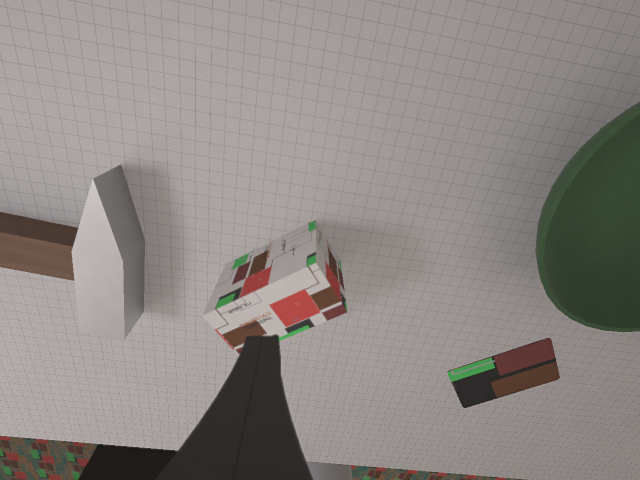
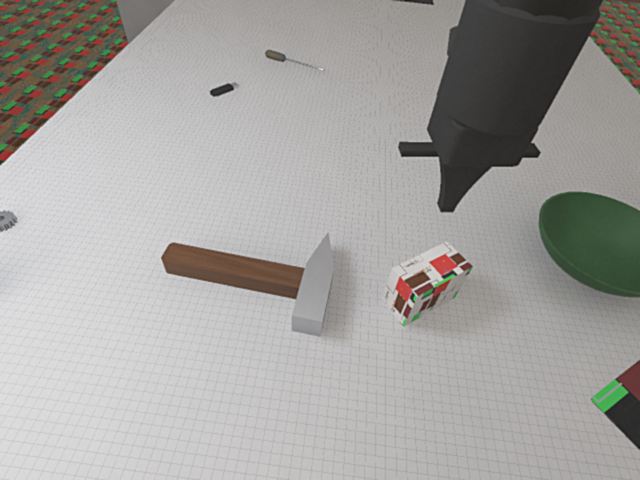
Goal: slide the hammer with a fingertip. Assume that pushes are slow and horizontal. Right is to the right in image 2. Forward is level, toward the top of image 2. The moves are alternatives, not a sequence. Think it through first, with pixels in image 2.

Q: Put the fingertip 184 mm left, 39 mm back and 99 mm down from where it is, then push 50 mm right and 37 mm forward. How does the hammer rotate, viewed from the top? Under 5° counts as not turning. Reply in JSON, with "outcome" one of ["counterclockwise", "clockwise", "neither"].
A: Center of mass: (309, 286)
Path: (242, 298) to (294, 270)
Looking along the push, its line passes 30 mm left of the center of mass.
Pushing on the left turns it clockwise.
Answer: {"outcome": "clockwise"}

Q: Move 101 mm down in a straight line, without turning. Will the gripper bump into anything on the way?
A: Path of the gripper's tip: (444, 208) to (416, 275)
Height above the table: 105 mm to 4 mm
After 52 mm, a finger hits the box at (434, 247).
Answer: Yes.

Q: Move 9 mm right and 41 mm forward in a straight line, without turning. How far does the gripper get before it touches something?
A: Path of the gripper's tip: (444, 208) to (445, 179)
Height above the table: 105 mm to 105 mm
Nothing is in the way.
Answer: All the way
